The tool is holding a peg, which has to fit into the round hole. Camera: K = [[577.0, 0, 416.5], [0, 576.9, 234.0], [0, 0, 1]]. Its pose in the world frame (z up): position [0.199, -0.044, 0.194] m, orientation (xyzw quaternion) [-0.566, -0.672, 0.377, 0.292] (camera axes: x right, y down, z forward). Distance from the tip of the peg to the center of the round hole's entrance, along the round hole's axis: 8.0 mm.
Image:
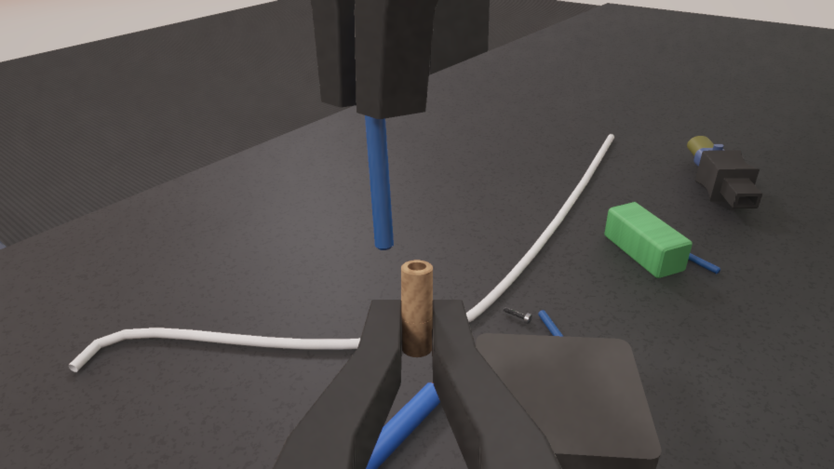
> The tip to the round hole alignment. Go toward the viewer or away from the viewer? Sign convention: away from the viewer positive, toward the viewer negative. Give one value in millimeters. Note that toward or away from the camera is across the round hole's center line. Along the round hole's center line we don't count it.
6.7

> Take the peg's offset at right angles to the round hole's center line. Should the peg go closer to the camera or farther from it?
Farther

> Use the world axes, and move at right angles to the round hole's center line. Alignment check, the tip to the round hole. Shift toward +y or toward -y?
+y

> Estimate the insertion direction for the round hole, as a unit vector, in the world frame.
[0.18, 0.00, -0.98]

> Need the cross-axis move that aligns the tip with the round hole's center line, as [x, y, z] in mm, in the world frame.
[-8.1, 5.9, -1.5]

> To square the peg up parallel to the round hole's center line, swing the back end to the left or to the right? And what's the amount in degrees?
Right, 3°

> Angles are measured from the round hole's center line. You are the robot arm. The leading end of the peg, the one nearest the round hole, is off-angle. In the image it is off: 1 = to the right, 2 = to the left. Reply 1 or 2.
1
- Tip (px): (384, 248)
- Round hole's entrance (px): (416, 266)
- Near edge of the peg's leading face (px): (384, 250)
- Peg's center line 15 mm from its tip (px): (379, 184)
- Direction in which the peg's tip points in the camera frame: [0.05, 0.94, 0.34]
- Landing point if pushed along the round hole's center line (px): (385, 279)
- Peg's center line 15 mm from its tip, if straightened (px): (383, 185)
